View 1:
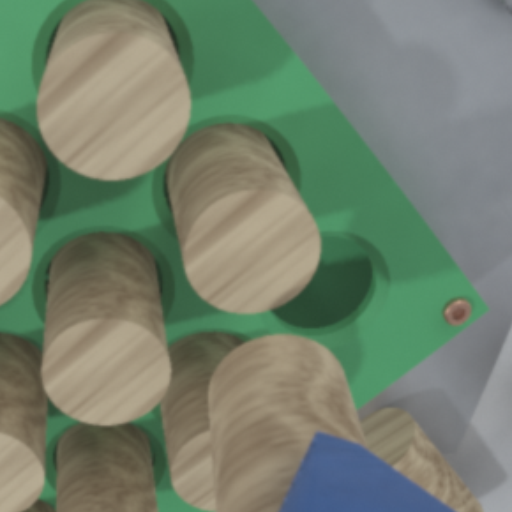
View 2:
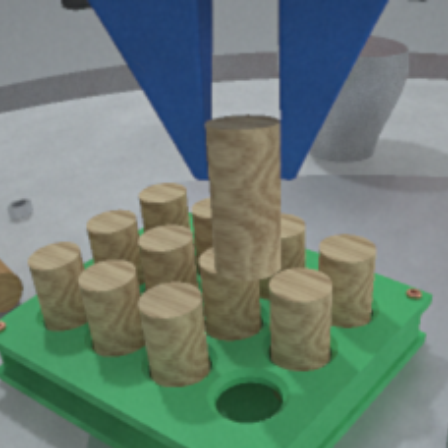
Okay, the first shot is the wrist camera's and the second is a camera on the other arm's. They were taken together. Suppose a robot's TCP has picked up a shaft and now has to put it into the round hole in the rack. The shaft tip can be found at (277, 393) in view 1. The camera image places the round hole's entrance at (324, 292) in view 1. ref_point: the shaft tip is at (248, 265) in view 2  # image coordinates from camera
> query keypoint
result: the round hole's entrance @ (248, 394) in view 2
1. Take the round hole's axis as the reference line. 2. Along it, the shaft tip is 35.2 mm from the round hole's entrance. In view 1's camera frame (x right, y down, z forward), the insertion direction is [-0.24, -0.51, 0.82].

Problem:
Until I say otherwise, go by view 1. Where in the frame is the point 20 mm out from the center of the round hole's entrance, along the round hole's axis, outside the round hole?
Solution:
(355, 353)
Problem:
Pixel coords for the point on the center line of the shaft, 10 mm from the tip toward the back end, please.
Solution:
(286, 438)
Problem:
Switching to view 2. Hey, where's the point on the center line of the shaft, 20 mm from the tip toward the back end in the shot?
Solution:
(245, 201)
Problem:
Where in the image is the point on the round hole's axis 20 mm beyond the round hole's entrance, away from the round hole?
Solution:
(245, 342)
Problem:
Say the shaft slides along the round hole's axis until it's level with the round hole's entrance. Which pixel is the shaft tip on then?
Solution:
(252, 358)
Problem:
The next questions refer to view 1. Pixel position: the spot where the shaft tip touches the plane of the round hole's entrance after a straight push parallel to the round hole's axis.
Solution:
(237, 273)
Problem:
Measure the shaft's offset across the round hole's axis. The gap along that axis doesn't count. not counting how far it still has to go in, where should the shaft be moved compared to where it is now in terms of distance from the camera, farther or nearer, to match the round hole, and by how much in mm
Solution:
farther, 10.9 mm
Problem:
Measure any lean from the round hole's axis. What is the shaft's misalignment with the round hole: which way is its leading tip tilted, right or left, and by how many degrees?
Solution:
Right, 5 degrees
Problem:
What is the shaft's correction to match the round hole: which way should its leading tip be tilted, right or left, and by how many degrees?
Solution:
Left, 5 degrees
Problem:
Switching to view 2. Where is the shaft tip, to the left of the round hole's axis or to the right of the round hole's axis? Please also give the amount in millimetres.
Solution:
right, 2.0 mm
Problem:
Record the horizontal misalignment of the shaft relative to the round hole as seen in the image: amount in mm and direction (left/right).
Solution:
2.0 mm right
